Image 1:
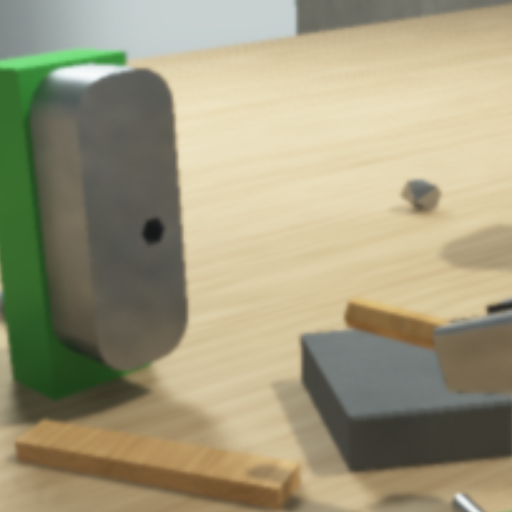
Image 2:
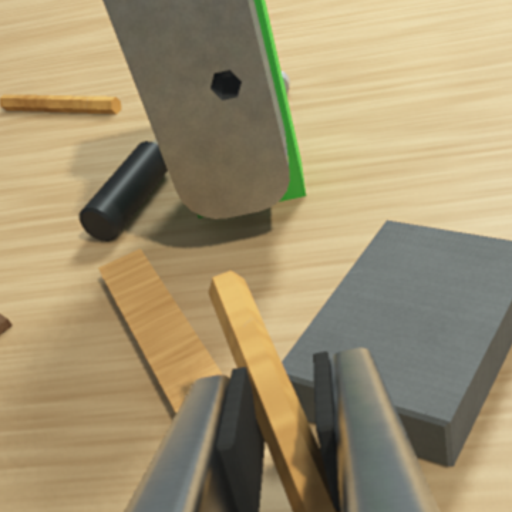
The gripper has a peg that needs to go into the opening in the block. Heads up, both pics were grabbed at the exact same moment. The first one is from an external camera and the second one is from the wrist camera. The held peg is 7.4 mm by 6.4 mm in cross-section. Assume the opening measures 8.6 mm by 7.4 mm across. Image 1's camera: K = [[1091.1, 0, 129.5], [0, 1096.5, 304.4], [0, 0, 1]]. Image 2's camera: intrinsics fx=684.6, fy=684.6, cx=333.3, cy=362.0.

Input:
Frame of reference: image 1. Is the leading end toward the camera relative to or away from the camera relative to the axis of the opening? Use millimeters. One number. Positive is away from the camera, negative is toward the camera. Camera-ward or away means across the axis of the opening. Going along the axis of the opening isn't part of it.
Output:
2
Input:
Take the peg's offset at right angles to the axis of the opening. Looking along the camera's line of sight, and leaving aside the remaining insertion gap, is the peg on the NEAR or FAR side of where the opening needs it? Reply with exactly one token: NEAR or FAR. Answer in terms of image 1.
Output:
FAR
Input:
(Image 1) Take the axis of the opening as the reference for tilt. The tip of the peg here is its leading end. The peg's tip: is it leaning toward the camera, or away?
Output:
toward
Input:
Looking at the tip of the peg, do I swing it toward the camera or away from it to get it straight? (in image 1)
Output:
Away
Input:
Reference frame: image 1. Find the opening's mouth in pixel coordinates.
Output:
[153, 231]
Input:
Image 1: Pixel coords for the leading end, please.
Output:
[351, 311]
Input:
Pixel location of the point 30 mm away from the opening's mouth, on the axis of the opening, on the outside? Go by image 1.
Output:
[224, 249]
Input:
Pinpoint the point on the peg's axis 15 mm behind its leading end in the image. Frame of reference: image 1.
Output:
[411, 327]
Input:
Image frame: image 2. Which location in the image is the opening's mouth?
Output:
[226, 85]
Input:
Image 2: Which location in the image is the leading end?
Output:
[226, 285]
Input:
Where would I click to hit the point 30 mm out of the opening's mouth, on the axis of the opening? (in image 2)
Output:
[224, 140]
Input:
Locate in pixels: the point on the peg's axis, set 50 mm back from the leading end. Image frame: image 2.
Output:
[315, 501]
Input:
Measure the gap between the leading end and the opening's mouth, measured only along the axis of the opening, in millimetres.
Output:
75 mm
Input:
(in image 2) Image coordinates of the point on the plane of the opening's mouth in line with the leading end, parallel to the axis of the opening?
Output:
[228, 111]
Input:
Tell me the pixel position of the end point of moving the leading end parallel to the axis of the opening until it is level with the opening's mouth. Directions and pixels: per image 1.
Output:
[151, 255]
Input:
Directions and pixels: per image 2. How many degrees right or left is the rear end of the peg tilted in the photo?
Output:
15° right.
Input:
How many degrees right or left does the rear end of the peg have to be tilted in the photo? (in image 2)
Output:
15° left.
